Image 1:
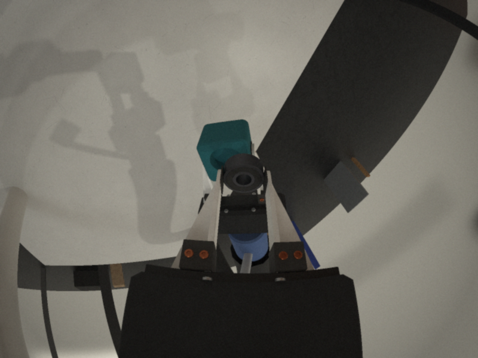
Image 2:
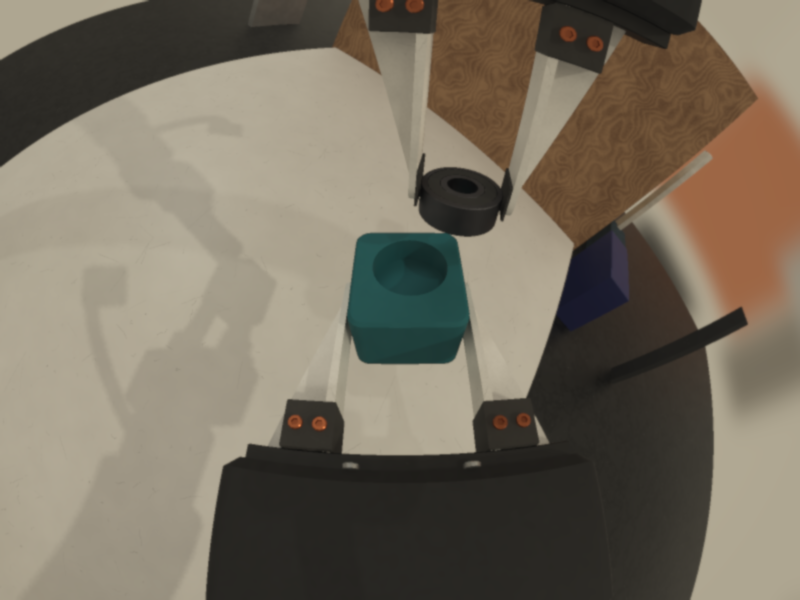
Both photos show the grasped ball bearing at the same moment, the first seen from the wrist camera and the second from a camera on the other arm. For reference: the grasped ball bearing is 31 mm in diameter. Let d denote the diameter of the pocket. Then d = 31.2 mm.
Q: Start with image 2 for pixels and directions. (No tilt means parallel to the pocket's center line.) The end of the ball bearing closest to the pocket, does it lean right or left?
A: It leans left.
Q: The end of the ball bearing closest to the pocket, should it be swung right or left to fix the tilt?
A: It should be swung right.
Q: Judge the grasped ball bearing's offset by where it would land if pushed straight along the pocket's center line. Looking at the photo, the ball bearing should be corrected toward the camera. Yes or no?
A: Yes
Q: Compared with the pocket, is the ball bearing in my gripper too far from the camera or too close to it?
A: It's too far from the camera.
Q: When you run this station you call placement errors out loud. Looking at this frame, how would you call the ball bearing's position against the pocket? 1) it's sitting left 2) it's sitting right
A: 2
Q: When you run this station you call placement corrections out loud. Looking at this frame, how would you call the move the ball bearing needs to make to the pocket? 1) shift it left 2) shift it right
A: 1
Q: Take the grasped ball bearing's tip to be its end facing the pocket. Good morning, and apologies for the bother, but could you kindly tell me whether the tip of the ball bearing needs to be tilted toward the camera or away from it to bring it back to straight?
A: Away
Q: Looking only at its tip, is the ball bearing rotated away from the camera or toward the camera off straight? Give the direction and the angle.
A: Toward the camera, 3°
